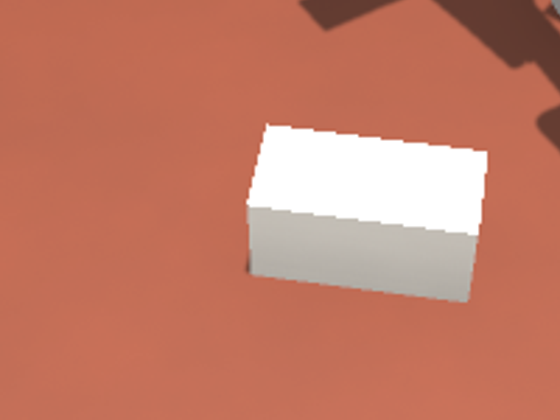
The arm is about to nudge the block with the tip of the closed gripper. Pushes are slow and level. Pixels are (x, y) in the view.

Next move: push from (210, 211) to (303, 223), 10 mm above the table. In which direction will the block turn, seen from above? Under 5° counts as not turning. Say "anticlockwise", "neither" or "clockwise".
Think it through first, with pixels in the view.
In the view, it goes mostly right.
The center of mass is at (367, 214). Projected to the push's height, it's at (367, 231).
The push's line passes through the center of mass.
Pushing right, through the center of mass, slides it with almost no turn.
Answer: neither
